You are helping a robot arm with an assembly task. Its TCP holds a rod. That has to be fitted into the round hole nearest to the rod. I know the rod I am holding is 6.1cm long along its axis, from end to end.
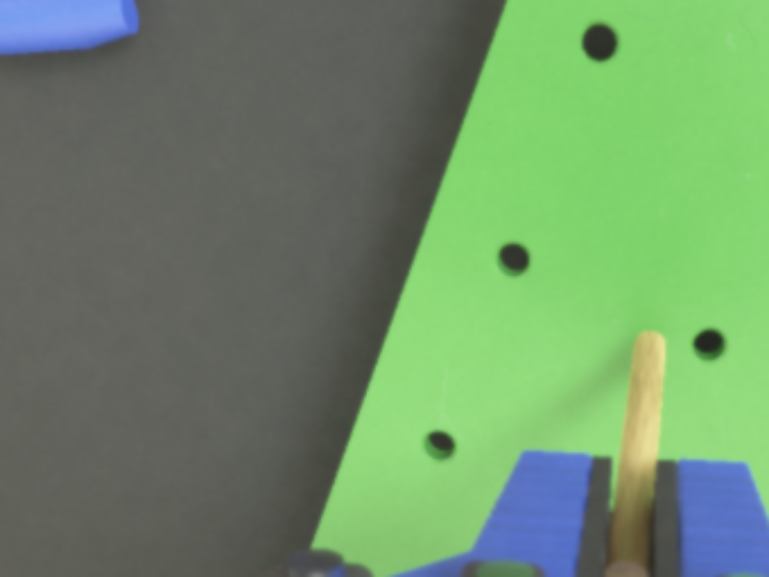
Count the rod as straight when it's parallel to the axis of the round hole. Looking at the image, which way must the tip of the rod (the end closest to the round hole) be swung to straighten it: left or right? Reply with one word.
left
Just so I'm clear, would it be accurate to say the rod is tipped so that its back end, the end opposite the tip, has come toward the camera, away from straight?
No
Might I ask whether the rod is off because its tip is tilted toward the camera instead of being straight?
Yes
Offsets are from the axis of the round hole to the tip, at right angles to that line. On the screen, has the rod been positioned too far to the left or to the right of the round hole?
It has been positioned too far to the left.
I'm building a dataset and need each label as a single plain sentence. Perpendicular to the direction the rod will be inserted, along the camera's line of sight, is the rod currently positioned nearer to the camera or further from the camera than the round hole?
It is positioned nearer to the camera.
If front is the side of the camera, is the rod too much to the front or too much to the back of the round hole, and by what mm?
Too much to the front, 1.6 mm.
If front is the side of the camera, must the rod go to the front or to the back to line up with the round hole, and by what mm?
To the back, 1.6 mm.
